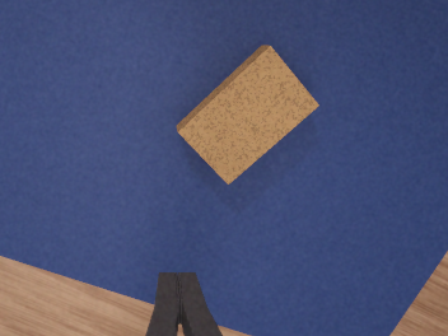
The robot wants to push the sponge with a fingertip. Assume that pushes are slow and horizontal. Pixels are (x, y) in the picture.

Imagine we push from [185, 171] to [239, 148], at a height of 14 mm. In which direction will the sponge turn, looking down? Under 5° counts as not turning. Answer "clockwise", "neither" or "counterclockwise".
counterclockwise
